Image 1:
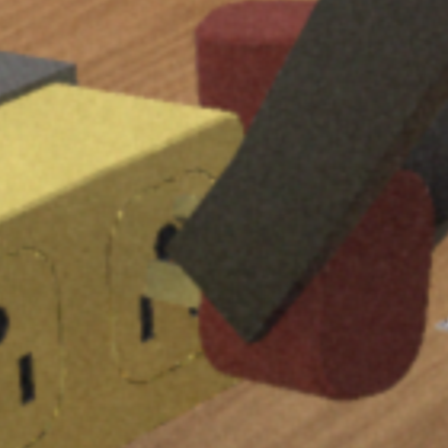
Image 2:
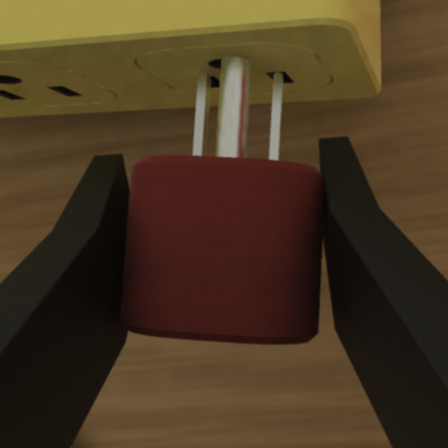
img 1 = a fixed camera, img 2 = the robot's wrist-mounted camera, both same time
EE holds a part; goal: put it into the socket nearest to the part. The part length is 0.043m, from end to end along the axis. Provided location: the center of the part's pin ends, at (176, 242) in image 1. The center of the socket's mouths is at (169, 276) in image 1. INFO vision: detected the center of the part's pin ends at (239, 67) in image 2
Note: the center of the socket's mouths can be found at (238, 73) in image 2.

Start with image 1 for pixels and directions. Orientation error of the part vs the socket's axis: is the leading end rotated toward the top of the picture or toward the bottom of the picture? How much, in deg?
Up, 1°
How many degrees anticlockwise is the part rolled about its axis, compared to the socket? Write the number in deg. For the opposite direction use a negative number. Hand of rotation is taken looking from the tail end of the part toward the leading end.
-12
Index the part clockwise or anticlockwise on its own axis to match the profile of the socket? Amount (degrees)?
Anticlockwise, 12°
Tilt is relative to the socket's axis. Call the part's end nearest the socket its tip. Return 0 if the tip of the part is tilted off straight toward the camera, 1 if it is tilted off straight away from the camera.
1
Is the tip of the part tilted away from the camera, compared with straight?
Yes
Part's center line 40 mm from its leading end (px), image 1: (366, 283)
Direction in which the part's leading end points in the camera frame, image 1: [-0.86, -0.11, 0.50]
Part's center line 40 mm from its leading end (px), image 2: (224, 313)
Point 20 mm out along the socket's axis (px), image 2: (236, 188)
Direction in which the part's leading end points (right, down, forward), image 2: [0.06, -0.99, 0.11]
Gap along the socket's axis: 0.6 mm
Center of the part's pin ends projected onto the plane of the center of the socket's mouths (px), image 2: (239, 64)
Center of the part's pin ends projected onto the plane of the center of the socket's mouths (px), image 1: (174, 242)
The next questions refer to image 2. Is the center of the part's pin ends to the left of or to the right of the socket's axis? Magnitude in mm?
Right, 0.3 mm
